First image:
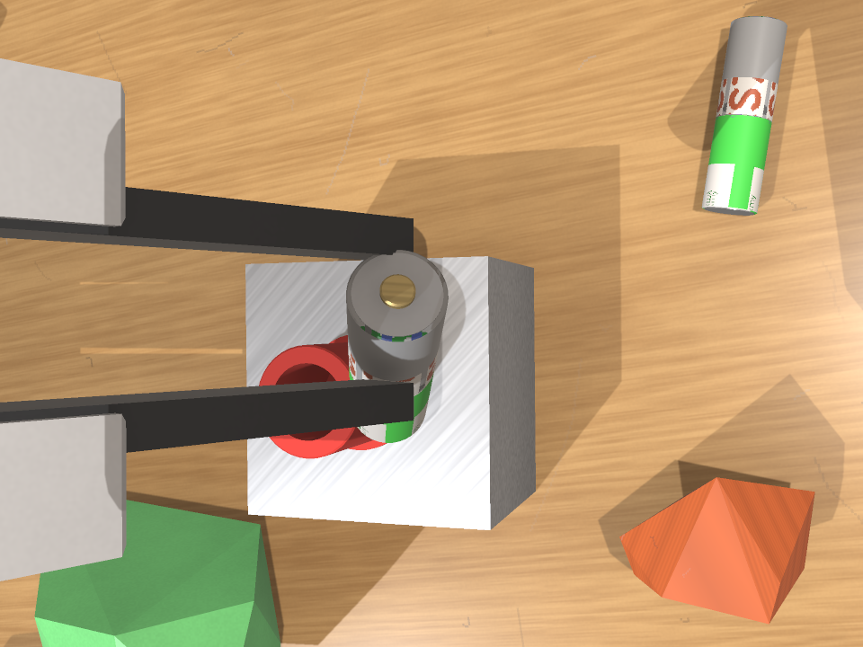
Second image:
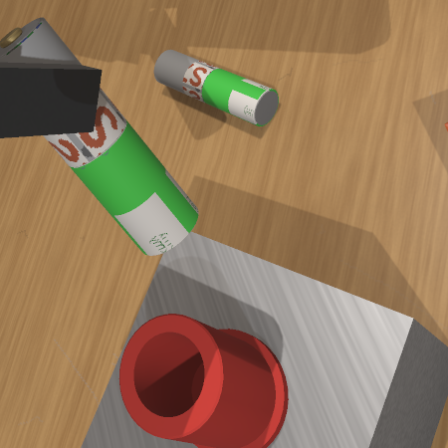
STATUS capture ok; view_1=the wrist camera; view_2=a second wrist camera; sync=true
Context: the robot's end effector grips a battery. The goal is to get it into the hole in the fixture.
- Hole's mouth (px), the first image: (306, 402)
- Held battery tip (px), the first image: (388, 407)
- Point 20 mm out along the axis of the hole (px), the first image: (261, 410)
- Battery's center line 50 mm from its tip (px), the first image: (397, 293)
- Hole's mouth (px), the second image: (168, 373)
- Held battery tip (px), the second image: (170, 230)
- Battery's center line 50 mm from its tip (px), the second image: (12, 40)
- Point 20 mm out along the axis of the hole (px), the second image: (117, 358)
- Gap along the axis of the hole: 19 mm
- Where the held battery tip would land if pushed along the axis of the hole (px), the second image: (211, 255)
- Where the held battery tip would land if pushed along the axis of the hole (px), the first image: (421, 398)
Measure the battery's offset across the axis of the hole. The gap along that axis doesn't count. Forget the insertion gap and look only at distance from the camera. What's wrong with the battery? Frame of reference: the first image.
Too close to the camera.
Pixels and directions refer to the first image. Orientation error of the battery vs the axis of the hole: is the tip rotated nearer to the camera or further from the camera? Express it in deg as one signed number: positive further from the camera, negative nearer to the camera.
27.4
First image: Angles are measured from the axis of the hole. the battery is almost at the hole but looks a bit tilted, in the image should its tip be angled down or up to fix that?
its tip should be angled up.
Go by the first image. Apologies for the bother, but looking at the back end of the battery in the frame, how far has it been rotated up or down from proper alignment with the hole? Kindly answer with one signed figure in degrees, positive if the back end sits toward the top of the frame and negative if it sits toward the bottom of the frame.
+18.3°
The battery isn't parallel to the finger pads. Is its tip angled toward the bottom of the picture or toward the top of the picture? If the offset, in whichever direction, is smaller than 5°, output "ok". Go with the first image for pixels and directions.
Down
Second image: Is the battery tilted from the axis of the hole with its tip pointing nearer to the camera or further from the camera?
Nearer
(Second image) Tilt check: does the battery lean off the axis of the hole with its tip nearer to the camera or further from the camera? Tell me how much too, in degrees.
Nearer, 24.9°
